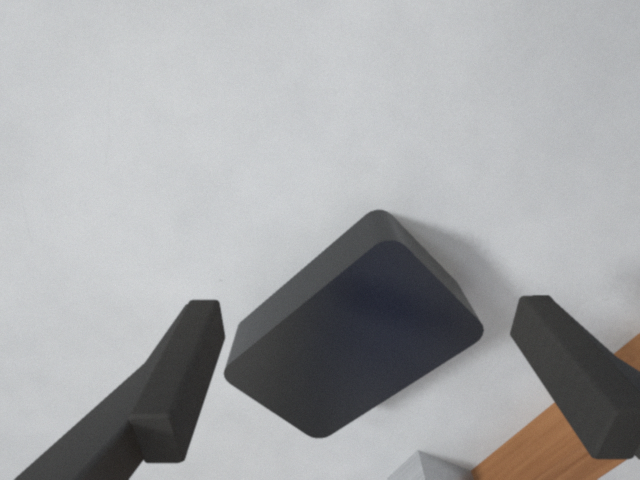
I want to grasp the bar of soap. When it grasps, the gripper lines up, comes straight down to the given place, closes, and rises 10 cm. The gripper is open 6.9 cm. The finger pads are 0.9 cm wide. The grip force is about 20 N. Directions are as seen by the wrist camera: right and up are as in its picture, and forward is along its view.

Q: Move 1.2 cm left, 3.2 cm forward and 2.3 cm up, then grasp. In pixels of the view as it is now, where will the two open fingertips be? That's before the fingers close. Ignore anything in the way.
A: (211, 227) and (423, 224)

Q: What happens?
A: A finger catches its edge, and pushes it aside.
